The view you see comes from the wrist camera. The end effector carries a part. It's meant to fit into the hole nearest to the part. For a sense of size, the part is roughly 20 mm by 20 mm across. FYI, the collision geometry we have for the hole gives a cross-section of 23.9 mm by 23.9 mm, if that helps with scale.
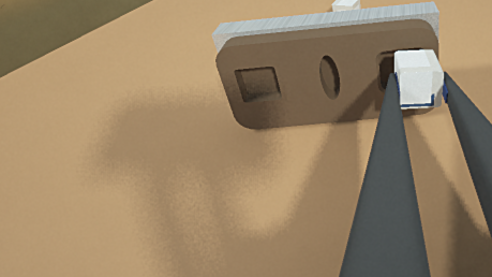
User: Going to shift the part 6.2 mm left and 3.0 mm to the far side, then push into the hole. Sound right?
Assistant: Not yet. Roll the part 4 degrees counterclockwise, as seen from its rear end. Then make that move, and guide it straight in.

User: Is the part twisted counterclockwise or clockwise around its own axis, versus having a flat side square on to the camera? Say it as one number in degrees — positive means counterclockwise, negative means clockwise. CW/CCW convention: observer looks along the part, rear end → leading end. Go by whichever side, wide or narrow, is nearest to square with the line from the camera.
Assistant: -17

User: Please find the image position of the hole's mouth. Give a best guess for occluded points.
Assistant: [402, 71]

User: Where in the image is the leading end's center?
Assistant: [413, 67]

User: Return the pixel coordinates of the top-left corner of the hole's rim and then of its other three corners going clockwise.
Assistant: [378, 54], [424, 49], [425, 87], [381, 91]

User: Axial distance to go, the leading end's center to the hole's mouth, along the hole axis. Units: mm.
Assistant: 3.5 mm

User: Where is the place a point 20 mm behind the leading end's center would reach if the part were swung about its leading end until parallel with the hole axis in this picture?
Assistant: [420, 90]

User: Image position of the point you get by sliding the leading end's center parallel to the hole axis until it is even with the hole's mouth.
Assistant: [412, 64]
